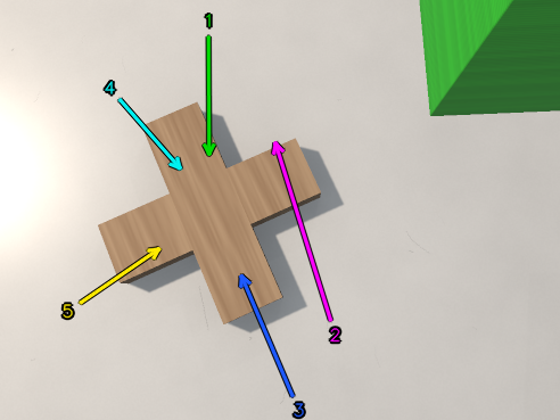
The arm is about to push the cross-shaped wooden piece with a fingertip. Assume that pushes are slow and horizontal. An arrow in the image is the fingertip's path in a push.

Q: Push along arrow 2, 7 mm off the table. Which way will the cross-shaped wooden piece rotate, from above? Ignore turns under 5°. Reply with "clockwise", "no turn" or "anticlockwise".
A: anticlockwise
